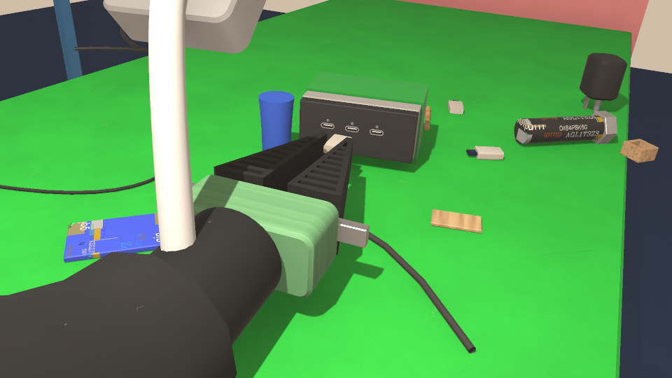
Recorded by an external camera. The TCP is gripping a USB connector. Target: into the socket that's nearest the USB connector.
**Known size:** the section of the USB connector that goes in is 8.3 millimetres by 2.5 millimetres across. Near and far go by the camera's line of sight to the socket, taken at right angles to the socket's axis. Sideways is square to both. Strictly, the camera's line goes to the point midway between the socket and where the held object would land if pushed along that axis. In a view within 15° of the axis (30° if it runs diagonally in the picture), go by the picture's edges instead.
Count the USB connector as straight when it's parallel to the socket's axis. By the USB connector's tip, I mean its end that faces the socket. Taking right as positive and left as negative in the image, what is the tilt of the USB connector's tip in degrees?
7°
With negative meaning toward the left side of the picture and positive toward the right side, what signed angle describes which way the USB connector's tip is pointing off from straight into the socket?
+7°
